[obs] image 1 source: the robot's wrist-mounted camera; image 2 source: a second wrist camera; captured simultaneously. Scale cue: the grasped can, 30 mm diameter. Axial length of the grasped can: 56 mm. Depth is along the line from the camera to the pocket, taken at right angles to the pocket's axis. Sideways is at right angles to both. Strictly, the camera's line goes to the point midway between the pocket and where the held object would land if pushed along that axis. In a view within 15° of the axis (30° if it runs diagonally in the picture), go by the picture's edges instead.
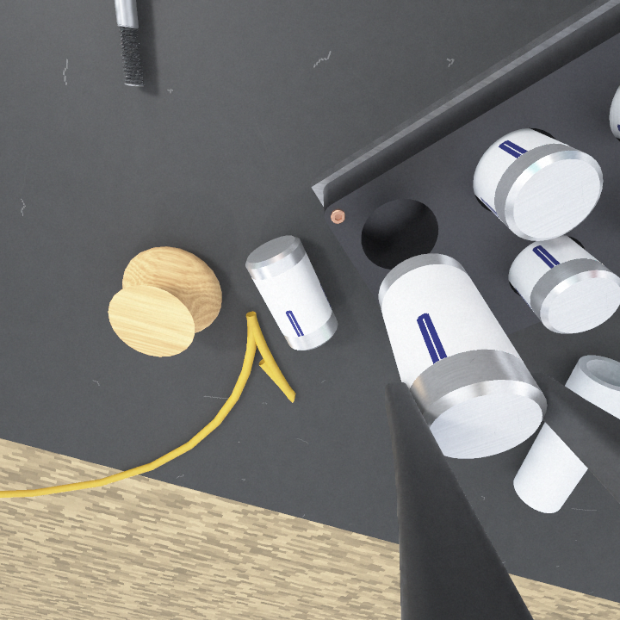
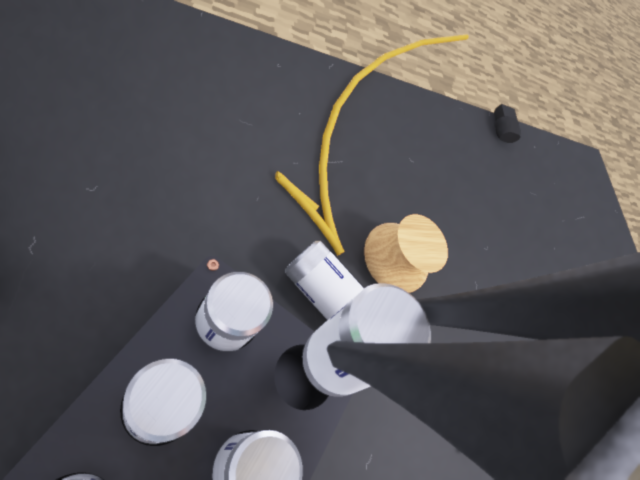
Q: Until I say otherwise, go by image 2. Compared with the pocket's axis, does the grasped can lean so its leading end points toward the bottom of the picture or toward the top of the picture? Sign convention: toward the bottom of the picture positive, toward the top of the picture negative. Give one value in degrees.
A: 4
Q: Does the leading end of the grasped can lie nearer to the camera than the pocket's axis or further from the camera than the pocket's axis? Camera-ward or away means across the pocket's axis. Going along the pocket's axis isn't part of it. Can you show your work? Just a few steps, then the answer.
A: Image 2: leading end at (334, 361), pocket at (304, 376)
Image 1: leading end at (421, 288), pocket at (399, 236)
Let g be the gap along the axis, d the offset away from image 2's camera, and s the offset downward in image 2
s ≈ -1.2 mm
In image 2 it looks 14.3 mm out along the axis: 0.38 g + 0.92 d + 0.01 s = 14.3
In image 1 it looks 19.2 mm out along the axis: 0.46 g - 0.45 d - 0.77 s = 19.2
Solving: g = 39.1 mm, d = -0.6 mm
=> nearer
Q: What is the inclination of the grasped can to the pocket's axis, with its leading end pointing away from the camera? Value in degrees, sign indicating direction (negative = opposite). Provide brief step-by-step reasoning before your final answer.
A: If it were straight, the grasped can would be seen about 27° from end-on
It's seen about 24° from end-on
Its rear end leans 27 - 24 = 3° nearer to the camera, so its leading end points further from the camera
=> 3
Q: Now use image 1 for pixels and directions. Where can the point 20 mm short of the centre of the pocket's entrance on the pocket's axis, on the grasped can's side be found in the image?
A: (408, 258)
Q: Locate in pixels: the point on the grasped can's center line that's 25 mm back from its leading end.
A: (443, 338)
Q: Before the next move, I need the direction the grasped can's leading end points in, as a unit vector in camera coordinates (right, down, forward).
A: [-0.04, -0.63, 0.77]
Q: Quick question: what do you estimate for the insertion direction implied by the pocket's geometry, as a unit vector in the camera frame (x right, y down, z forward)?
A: [0.01, -0.58, 0.81]
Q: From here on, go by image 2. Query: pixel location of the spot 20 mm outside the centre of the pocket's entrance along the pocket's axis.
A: (319, 370)
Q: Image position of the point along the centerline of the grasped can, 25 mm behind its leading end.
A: (356, 347)
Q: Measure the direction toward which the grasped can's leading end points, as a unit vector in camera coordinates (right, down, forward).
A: [-0.32, 0.46, 0.83]
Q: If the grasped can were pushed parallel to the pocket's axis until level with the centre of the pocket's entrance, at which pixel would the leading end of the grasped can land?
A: (302, 374)
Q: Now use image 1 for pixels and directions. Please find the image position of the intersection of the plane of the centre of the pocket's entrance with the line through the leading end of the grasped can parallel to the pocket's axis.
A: (400, 239)
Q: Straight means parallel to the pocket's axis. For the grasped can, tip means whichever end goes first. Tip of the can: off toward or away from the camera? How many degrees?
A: Toward, 5°
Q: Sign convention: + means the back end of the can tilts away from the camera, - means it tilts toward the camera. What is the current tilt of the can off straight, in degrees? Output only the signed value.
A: +5
